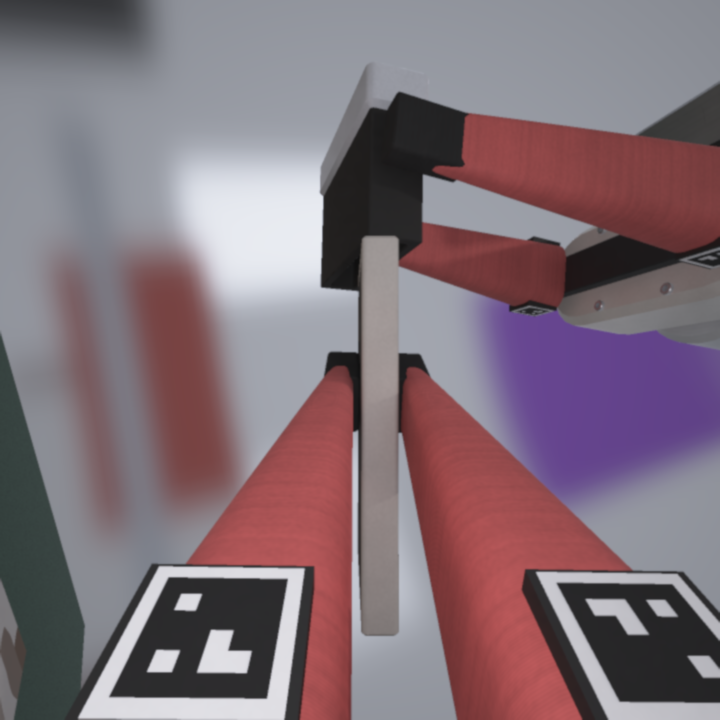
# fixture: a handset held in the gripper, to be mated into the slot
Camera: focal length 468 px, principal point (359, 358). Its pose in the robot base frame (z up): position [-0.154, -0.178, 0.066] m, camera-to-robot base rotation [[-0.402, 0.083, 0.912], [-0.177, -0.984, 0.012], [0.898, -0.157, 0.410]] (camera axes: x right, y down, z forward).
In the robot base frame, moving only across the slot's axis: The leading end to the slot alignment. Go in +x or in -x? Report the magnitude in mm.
16 mm +x
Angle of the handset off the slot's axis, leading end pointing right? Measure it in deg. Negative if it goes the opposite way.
-1
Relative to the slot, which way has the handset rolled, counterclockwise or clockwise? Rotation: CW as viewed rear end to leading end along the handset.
counterclockwise
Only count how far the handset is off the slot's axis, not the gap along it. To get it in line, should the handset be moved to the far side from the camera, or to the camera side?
To the far side from the camera, 16 mm.
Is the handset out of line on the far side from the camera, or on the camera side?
On the camera side, 16 mm.
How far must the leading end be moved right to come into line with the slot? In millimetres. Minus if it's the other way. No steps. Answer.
-4
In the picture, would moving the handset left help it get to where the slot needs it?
Yes
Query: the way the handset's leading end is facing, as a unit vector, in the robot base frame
[-0.05, 0.98, 0.17]
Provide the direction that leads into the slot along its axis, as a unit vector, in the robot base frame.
[0.00, 0.98, 0.22]
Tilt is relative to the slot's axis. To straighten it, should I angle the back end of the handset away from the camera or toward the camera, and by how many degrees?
Toward the camera, 4 degrees
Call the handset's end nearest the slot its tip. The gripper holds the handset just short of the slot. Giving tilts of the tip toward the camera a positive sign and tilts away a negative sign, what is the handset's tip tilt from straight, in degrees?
+4°
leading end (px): (374, 261)
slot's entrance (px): (362, 269)
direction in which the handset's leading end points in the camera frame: [0.00, -1.00, 0.03]
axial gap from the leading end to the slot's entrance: 2 mm
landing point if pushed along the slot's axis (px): (374, 254)
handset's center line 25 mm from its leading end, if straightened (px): (373, 339)
